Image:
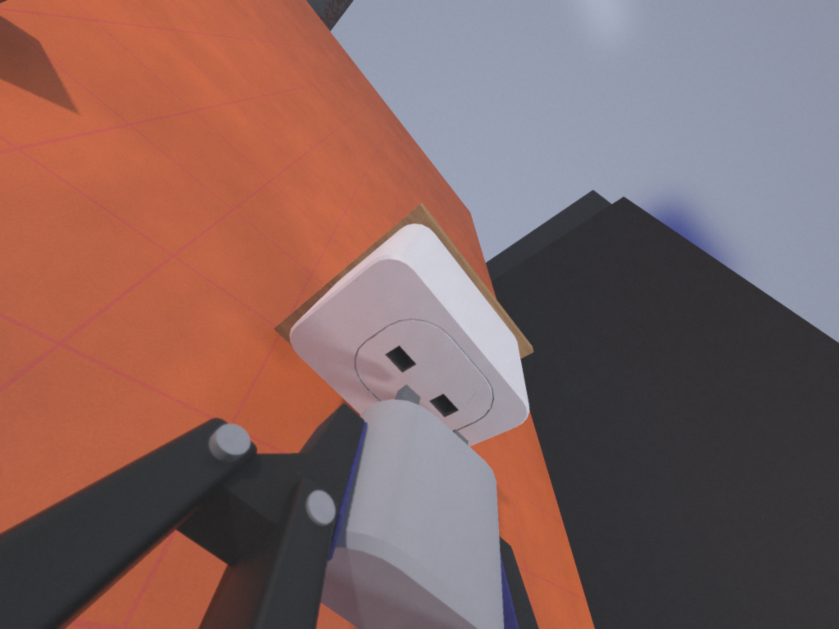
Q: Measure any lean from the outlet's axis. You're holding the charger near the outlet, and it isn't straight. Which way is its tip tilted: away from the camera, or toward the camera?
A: away
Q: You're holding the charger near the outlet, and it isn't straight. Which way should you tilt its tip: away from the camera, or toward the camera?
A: toward
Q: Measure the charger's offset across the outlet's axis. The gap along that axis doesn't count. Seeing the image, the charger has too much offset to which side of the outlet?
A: The right
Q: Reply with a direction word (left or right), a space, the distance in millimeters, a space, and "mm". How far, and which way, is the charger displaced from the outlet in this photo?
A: right 5.4 mm
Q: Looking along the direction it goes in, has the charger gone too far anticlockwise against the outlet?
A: Yes
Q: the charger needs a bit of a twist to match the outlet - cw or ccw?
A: cw
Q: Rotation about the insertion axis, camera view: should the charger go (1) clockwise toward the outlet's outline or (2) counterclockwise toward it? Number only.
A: 1
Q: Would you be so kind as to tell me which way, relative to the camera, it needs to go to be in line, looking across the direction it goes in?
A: Toward the camera
